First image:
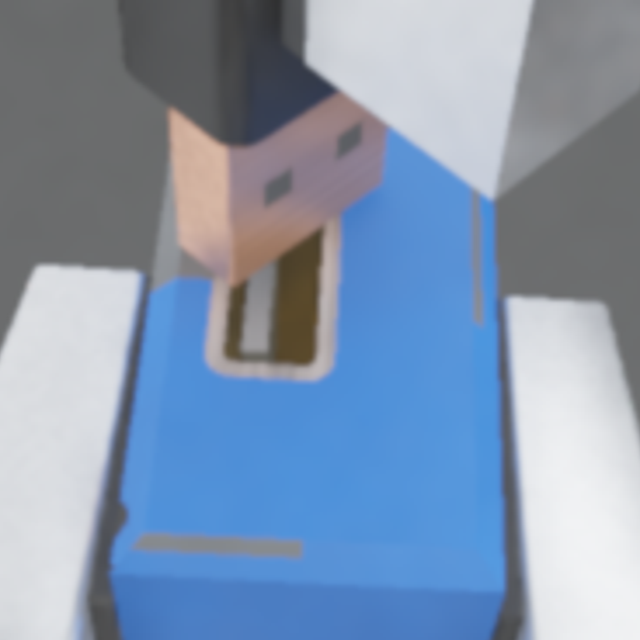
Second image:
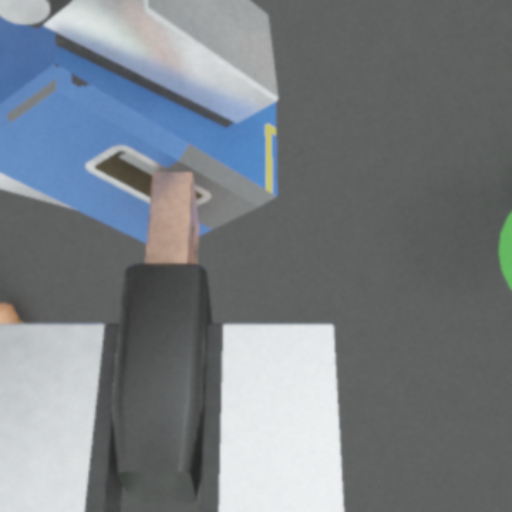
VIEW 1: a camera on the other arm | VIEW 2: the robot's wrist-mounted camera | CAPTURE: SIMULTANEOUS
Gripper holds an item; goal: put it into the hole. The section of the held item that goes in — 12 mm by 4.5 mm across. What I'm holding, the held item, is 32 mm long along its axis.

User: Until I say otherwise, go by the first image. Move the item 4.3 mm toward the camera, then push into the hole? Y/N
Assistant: No. Twist the item 43° counterclockwise, as seen from its back end. Then make that move, and slide it straight in.
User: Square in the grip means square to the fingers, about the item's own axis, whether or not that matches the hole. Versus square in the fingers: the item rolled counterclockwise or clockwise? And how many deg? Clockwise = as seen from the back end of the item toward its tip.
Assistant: 0°
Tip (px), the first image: (283,213)
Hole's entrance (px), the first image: (276,274)
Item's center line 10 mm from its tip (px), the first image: (285,79)
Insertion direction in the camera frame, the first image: [-0.11, 0.54, 0.84]
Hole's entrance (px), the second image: (150,181)
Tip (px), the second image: (176,199)
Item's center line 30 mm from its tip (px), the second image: (160,464)
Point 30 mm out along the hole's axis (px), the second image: (127,450)
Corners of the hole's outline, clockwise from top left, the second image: (91,167), (121,149), (205,195), (175,211)
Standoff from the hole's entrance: 0.3 mm
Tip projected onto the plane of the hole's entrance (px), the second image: (177,197)
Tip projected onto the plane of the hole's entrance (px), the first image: (283,217)
